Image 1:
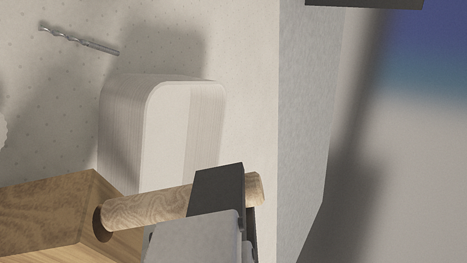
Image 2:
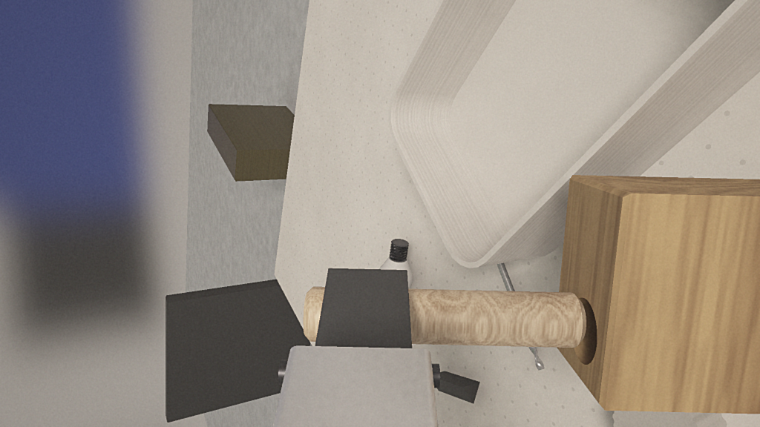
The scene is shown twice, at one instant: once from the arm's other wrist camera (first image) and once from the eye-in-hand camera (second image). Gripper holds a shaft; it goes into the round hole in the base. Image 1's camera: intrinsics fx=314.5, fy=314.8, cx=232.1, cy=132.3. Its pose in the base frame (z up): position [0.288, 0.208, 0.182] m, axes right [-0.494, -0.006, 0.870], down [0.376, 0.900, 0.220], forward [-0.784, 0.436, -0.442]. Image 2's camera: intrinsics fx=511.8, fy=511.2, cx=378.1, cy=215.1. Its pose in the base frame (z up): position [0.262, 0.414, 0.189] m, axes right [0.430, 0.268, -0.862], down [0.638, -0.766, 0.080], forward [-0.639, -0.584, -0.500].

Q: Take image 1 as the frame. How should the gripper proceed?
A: Shift the shaft 3.1 mm down in the image and 3.3 mm toward the camera. Then push it straight in.
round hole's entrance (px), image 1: [103, 222]
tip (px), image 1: [107, 215]
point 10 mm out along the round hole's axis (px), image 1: [122, 219]
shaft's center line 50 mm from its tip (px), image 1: [200, 198]
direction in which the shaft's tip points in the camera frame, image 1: [-0.97, 0.21, 0.14]
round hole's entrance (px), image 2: [583, 330]
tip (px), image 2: [577, 320]
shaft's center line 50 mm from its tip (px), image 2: [409, 316]
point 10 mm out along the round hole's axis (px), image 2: [548, 329]
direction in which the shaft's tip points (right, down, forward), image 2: [1.00, 0.02, 0.00]
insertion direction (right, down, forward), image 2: [1.00, 0.02, 0.00]
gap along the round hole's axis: 0.1 mm
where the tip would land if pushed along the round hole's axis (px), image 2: [578, 320]
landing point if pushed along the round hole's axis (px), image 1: [107, 215]
